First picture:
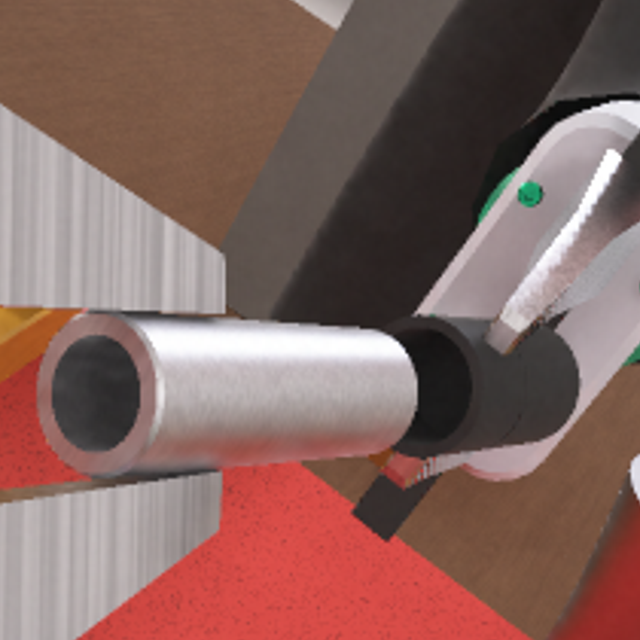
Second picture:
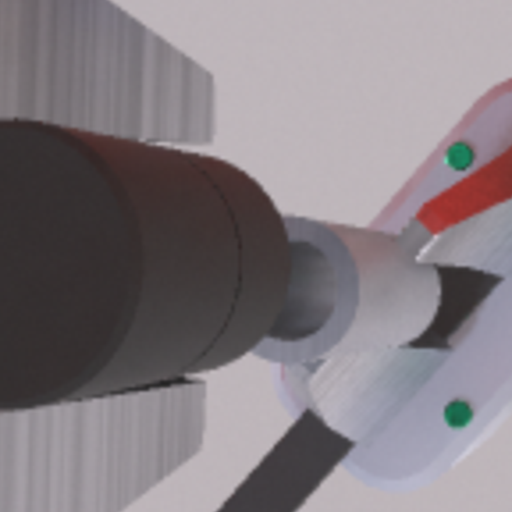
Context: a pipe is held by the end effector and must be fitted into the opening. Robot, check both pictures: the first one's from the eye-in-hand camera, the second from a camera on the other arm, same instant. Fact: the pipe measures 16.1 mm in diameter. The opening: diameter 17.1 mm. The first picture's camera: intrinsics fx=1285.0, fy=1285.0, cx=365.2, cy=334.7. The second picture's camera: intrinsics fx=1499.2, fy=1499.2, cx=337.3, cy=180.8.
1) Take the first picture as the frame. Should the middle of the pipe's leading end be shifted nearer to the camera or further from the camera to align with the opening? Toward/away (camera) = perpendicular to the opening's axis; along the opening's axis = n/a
further
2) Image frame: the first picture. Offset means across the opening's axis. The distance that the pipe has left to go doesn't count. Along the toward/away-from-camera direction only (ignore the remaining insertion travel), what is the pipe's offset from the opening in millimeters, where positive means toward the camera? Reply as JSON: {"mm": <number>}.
{"mm": 4.4}
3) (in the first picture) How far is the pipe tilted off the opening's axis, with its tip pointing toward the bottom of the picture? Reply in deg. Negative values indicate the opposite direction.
1
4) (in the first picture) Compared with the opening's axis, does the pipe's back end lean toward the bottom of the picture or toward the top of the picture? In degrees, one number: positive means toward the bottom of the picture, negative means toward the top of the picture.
-1
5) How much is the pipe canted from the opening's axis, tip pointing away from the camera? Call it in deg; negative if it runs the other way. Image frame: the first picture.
1
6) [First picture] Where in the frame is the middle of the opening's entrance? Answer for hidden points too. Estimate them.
(418, 386)
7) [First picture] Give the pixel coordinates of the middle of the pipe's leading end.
(362, 391)
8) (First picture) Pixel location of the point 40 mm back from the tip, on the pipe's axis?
(159, 393)
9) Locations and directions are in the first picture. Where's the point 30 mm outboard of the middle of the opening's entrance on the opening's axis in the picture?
(303, 391)
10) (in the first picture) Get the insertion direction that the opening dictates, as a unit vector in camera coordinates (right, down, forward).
[0.52, 0.01, 0.86]
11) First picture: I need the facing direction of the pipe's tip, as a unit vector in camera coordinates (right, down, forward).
[0.51, 0.03, 0.86]
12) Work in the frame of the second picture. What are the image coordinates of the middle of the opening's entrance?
(185, 263)
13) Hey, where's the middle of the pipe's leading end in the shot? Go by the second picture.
(287, 289)
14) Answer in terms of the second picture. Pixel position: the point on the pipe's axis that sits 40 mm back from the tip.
(369, 289)
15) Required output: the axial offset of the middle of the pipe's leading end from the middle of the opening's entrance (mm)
23.0 mm
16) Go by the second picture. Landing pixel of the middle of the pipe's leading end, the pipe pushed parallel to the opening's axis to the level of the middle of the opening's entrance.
(218, 293)
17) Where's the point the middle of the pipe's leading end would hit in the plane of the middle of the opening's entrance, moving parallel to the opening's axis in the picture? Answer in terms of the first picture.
(445, 388)
